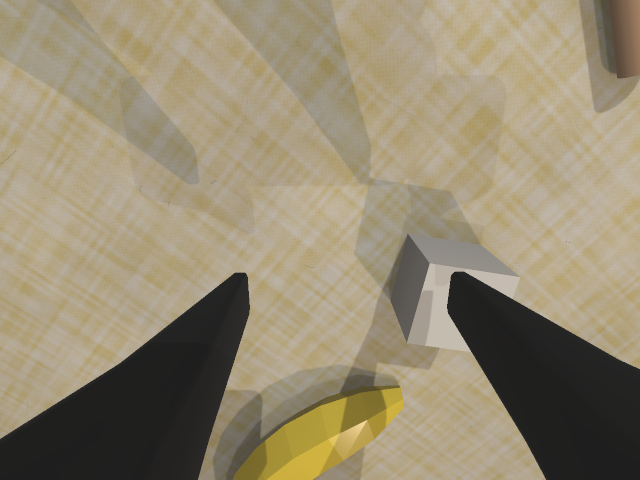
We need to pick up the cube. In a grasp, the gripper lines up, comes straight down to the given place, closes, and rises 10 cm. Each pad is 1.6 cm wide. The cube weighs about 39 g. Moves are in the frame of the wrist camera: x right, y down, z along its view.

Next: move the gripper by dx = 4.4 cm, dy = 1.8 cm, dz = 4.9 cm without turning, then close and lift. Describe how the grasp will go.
It's held firmly, and lifts cleanly.
